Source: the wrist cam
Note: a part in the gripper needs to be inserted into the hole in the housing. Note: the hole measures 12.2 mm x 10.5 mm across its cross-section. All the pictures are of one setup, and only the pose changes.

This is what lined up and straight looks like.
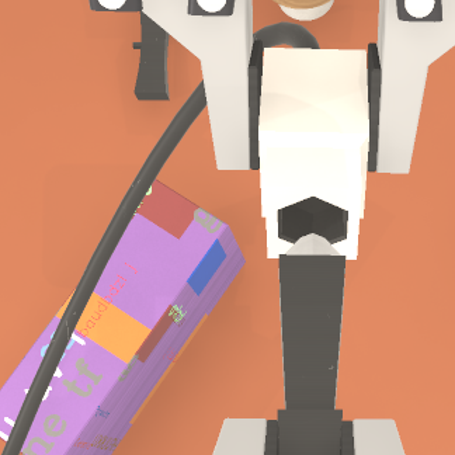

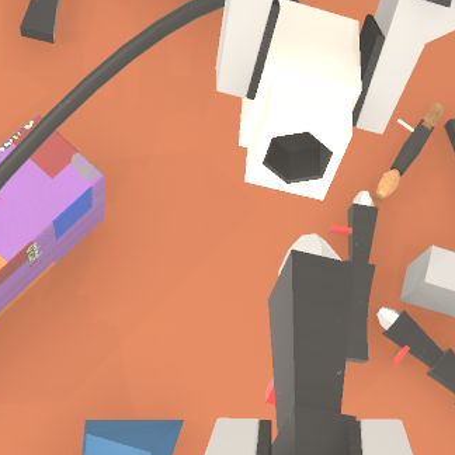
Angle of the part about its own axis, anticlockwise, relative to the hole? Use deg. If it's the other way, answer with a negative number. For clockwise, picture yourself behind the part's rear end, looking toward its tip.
-1
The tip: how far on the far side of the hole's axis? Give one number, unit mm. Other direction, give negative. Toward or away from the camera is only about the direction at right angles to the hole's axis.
-3.8
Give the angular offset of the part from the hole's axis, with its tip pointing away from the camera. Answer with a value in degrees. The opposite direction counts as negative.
-1

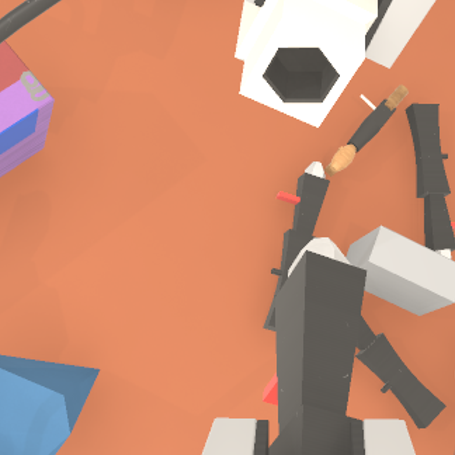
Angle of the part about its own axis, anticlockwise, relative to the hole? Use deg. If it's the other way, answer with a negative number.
3
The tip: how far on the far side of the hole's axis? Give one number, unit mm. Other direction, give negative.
14.0
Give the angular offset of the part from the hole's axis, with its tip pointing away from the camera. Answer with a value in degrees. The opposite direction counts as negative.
0

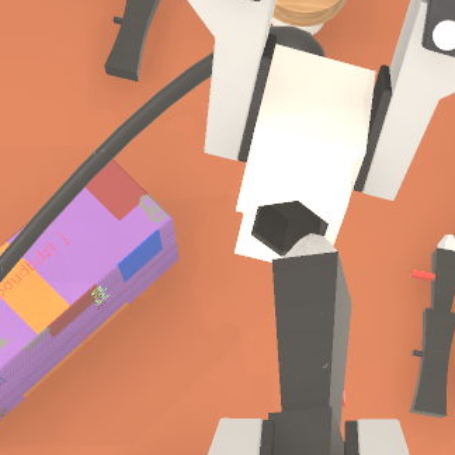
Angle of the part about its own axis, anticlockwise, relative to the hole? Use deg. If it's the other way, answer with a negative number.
24
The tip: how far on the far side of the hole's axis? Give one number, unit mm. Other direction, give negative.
1.6
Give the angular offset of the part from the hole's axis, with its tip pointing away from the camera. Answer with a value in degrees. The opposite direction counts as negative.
-2

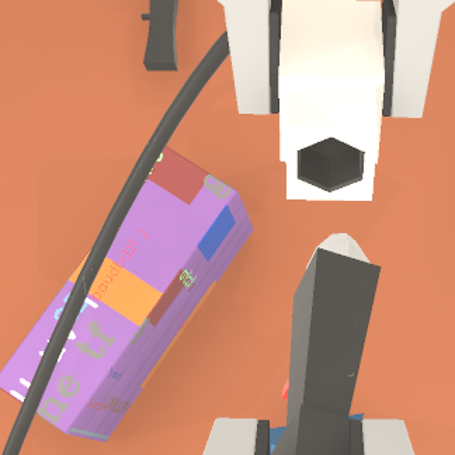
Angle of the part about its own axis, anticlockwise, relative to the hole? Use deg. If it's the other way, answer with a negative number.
-17
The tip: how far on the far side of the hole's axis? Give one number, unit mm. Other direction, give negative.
0.6
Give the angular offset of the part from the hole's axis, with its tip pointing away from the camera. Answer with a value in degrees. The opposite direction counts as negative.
0

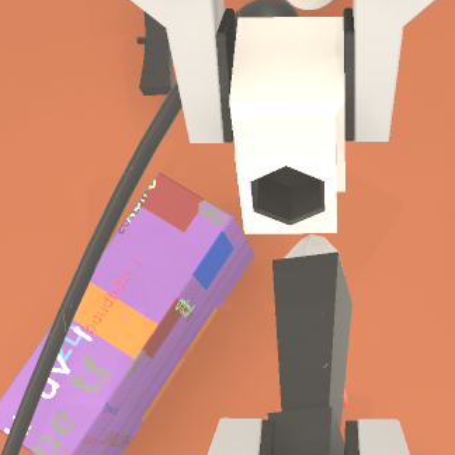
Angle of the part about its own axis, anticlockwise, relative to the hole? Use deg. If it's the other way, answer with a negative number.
10
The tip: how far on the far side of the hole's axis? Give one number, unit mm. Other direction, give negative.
7.2
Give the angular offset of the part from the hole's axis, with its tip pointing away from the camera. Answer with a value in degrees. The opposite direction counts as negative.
0
